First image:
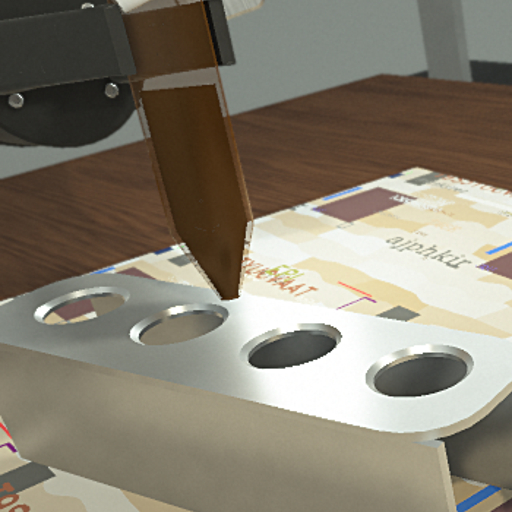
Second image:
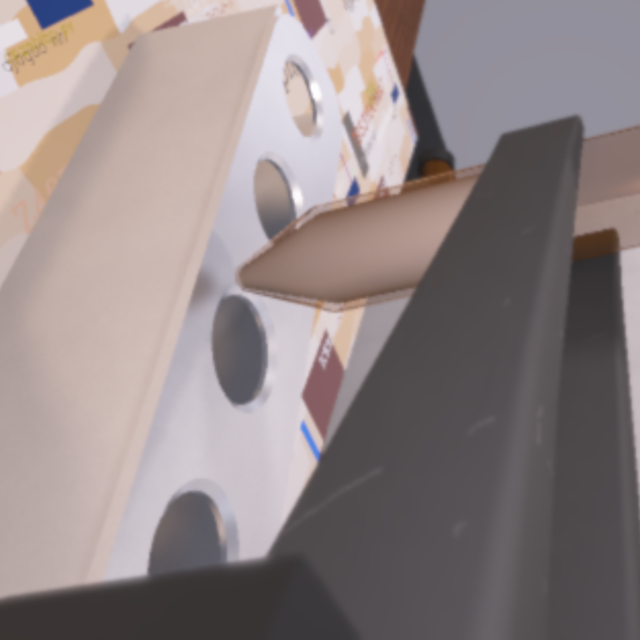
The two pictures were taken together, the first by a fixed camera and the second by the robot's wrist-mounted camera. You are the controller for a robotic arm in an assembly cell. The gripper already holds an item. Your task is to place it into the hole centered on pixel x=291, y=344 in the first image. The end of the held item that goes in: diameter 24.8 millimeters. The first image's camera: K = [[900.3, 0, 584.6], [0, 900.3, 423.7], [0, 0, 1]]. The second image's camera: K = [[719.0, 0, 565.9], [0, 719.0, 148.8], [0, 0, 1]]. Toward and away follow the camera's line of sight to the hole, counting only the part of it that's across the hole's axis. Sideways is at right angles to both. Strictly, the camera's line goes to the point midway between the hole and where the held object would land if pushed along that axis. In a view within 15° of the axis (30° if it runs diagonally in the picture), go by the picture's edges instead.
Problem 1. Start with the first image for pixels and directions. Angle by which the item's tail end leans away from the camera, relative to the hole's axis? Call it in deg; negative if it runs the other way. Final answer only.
8
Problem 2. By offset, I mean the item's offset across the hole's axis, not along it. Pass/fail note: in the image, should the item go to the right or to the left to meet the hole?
To the right
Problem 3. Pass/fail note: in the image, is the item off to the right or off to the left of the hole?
Off to the left
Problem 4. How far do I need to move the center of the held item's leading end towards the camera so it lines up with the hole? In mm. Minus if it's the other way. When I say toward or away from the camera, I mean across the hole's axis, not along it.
37.2
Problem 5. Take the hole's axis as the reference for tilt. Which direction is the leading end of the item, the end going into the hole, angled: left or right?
left
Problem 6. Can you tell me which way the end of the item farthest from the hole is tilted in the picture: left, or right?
Right
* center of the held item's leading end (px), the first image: [230, 297]
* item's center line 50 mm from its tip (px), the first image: [189, 136]
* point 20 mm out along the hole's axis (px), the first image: [273, 282]
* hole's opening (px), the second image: [280, 202]
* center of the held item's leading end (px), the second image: [243, 277]
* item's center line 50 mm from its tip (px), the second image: [442, 231]
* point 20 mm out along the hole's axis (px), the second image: [348, 188]
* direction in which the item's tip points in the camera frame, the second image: [-0.96, 0.24, 0.18]
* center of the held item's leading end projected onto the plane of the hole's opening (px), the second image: [227, 281]
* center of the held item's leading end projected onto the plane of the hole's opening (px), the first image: [233, 309]
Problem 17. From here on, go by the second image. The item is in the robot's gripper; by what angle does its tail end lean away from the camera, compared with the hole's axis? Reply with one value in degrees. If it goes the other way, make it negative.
-8
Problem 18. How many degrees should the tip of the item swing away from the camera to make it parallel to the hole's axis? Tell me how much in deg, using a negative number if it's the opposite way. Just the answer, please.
-8
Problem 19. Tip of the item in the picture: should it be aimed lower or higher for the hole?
higher
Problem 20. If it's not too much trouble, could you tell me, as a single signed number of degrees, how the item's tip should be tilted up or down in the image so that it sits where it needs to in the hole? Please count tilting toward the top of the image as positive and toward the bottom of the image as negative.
+2°
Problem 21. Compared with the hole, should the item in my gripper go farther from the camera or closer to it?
It should go farther from the camera.
